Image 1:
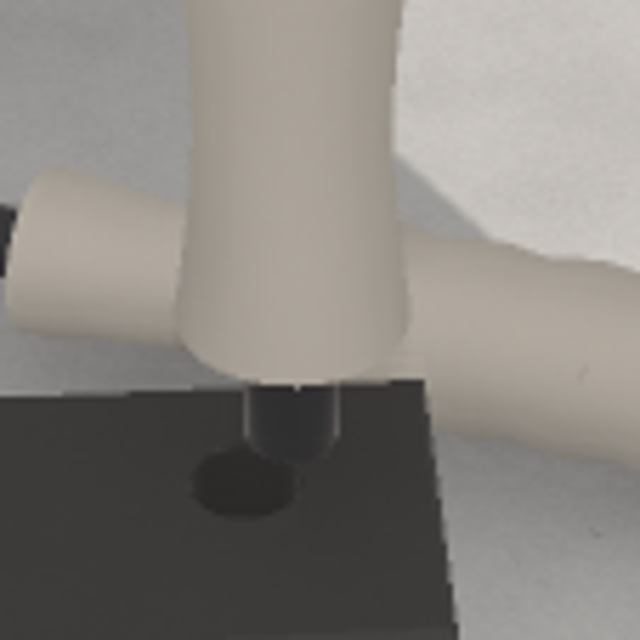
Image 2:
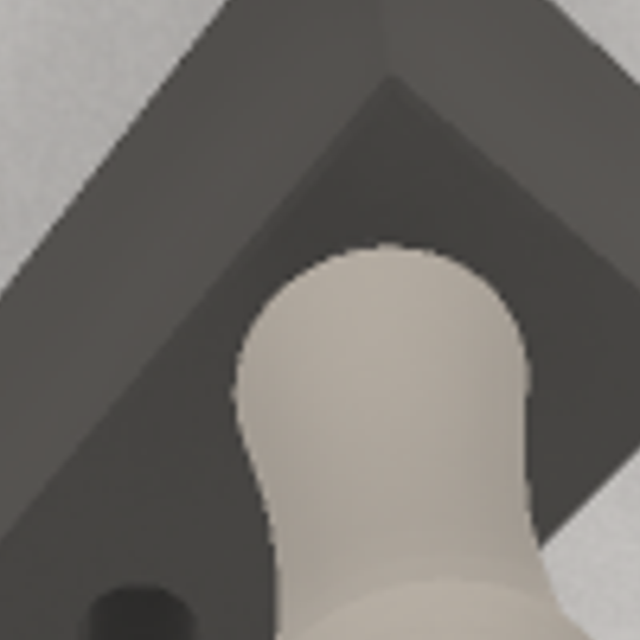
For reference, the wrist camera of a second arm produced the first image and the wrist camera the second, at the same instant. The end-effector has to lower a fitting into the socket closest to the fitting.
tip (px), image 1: (291, 433)
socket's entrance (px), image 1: (245, 481)
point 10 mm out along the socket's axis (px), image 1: (241, 370)
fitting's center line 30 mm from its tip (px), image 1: (292, 87)
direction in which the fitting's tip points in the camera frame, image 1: [0.00, 0.82, 0.57]
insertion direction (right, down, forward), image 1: [0.02, 0.83, 0.55]
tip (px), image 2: (366, 295)
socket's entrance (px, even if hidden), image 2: (378, 372)
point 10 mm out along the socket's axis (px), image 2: (386, 458)
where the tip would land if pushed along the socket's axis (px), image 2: (366, 288)
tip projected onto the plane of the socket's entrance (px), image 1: (292, 442)

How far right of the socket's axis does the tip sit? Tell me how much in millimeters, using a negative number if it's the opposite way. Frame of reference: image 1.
3

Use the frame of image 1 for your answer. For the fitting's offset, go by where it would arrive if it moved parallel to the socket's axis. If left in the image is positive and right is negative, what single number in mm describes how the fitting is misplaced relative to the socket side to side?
-3 mm

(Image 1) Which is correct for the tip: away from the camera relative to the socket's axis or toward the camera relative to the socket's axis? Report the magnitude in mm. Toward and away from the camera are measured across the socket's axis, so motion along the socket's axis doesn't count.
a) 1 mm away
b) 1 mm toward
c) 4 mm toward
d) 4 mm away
d

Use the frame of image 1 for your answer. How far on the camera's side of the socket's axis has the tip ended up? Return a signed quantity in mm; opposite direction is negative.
-4

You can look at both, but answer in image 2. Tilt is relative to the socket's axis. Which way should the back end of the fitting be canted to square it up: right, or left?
It should be canted left.
